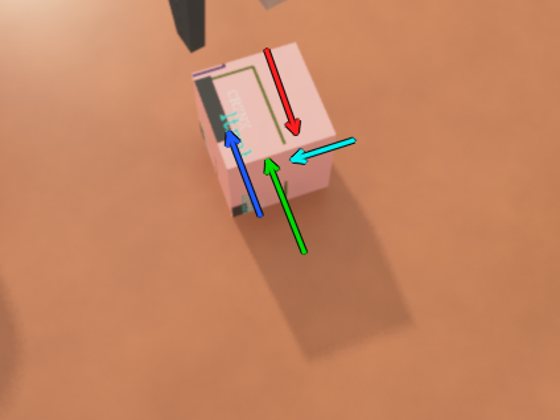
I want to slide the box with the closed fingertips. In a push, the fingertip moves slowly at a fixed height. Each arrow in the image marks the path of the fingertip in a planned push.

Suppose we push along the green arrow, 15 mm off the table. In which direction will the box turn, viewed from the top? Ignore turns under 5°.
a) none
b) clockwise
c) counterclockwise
a
